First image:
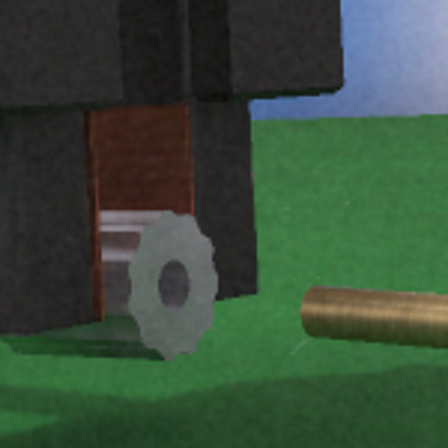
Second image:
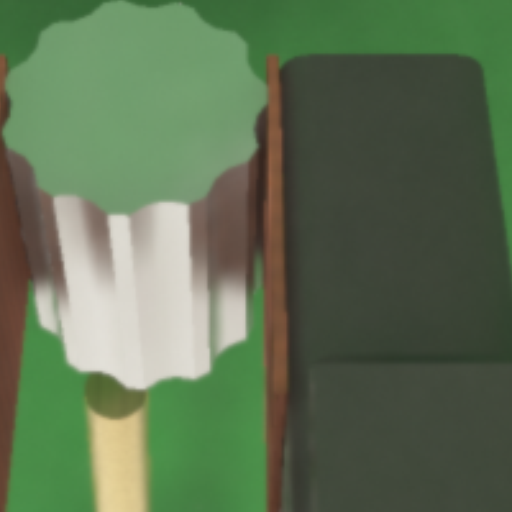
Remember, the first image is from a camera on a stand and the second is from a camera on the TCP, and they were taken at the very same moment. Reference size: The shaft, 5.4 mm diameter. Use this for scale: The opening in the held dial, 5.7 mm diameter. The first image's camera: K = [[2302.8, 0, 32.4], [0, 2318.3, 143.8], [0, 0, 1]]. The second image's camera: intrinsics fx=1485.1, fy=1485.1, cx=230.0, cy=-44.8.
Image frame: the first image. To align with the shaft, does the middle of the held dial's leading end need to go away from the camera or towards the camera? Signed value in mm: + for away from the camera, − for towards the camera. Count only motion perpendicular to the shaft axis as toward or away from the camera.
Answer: -2.8

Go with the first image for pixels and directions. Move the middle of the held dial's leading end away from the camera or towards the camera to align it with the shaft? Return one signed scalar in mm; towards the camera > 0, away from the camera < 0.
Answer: +2.8

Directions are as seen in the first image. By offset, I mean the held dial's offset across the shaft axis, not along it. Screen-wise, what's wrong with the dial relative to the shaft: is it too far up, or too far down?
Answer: It's too far up on the screen.

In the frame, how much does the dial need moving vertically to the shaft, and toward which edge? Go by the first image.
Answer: 1.6 mm, toward the bottom edge
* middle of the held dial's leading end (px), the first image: (174, 285)
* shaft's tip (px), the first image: (315, 311)
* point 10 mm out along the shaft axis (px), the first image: (239, 305)
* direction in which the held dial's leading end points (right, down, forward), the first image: [0.76, -0.02, -0.65]
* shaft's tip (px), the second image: (116, 389)
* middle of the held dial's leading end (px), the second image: (149, 282)
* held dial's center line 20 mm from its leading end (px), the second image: (136, 121)
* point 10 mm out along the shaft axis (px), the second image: (112, 336)
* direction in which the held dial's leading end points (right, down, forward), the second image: [0.00, 0.67, 0.74]
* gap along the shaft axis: 21.4 mm
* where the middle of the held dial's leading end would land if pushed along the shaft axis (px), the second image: (150, 403)
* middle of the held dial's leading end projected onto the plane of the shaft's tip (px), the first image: (332, 297)
